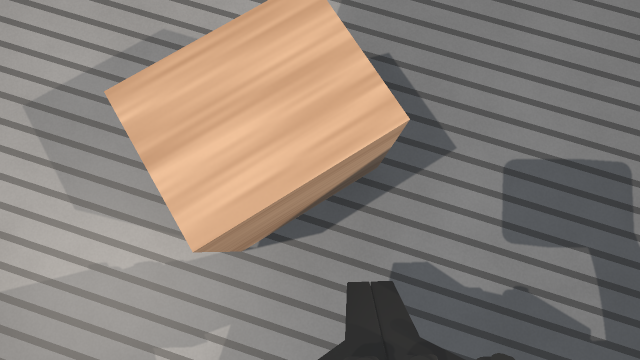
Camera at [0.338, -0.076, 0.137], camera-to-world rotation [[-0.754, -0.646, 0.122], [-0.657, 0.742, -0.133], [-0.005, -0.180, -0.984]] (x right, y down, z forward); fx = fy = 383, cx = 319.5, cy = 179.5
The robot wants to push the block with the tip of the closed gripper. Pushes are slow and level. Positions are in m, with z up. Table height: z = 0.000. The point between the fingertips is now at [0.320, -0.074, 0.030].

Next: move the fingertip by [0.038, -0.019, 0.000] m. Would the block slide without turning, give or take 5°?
No.
